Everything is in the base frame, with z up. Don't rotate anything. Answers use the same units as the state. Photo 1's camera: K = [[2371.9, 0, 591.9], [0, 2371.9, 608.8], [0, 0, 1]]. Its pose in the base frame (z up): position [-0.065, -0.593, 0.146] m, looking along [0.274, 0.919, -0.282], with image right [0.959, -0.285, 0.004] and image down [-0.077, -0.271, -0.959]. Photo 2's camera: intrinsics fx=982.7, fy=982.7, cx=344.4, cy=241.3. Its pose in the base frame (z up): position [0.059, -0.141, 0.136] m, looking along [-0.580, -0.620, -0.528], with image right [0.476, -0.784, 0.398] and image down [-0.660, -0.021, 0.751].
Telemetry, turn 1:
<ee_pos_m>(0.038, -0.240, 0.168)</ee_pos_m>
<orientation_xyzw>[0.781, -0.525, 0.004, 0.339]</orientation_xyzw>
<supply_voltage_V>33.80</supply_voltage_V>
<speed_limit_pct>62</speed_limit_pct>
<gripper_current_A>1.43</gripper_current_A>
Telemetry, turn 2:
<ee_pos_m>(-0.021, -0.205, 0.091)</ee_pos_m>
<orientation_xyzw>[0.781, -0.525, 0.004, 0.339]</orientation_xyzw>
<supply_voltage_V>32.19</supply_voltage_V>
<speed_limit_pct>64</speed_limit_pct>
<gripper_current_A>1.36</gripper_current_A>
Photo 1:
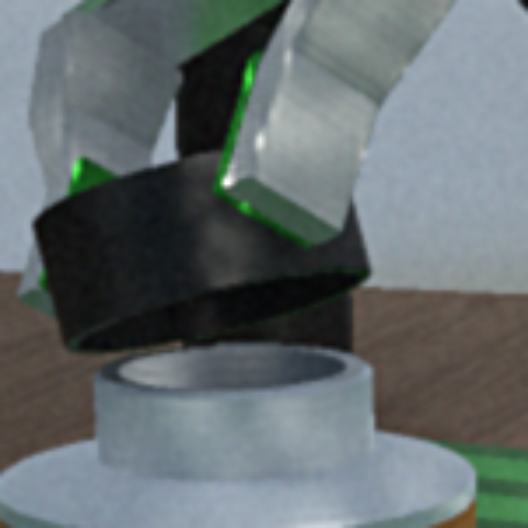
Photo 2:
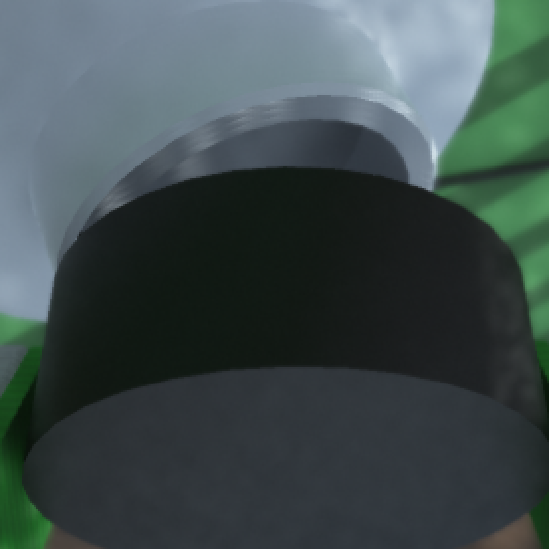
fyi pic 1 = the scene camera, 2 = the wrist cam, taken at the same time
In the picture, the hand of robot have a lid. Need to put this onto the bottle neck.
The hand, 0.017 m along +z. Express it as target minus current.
(0.000, 0.000, 0.017)

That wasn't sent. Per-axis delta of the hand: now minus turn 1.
(-0.059, 0.035, -0.077)
